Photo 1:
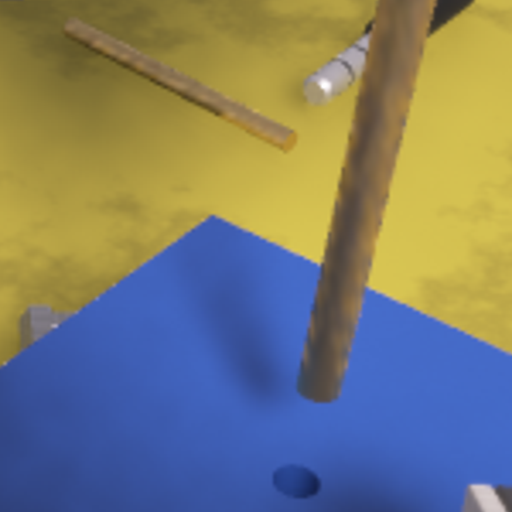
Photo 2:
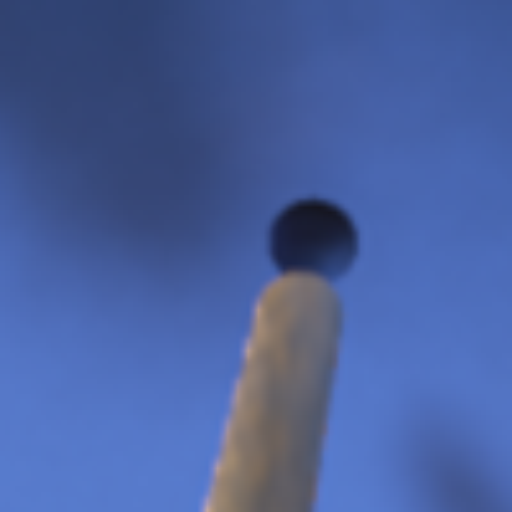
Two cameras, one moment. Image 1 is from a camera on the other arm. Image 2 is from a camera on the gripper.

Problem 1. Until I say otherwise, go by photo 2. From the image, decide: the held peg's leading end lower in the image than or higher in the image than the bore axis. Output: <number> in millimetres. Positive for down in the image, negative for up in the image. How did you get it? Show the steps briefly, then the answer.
Leading end at [300, 315], bore at [313, 242]
Gap along the axis ≈ 11.2 mm
Pushed straight in, it lands at [313, 255]
Its miss has a component of 12.9 px down in the image
Scale that way ≈ 19.36 px/mm
Offset = 12.9 / 19.36 = 0.7 mm
Answer: 0.7
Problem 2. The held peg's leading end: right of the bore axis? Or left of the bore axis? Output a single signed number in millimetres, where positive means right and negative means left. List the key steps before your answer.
Leading end at [300, 315], bore at [313, 242]
Gap along the axis ≈ 11.2 mm
Pushed straight in, it lands at [313, 255]
Its miss has a component of 0.1 px left
Scale that way ≈ 19.88 px/mm
Offset = 0.1 / 19.88 = 0.0 mm
Answer: 0.0
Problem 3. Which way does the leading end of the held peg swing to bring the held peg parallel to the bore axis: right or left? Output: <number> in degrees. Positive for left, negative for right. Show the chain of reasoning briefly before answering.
Leading end at [300, 315]
20 mm back along its center line: [273, 446]
If it were straight, that would be at [273, 446]
The difference has a component of 0.0 px right
At about 24.49 px/mm, that's 0.0 / 24.49 = 0.0 mm
Its back end leans asin(0.0 / 20) = 0° that way
Answer: 0
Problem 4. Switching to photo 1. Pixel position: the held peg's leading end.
[318, 388]
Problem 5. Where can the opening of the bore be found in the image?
[296, 481]
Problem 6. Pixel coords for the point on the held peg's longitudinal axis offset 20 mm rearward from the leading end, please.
[360, 201]
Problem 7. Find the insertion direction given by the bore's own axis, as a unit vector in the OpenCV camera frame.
[-0.06, 0.75, 0.66]
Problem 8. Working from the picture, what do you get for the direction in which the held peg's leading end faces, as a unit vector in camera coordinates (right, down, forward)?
[-0.06, 0.75, 0.66]
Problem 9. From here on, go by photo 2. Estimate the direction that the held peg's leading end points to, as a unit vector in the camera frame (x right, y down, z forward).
[0.05, -0.33, 0.94]
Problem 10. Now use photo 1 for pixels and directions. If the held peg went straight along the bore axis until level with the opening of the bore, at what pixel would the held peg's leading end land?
[298, 477]
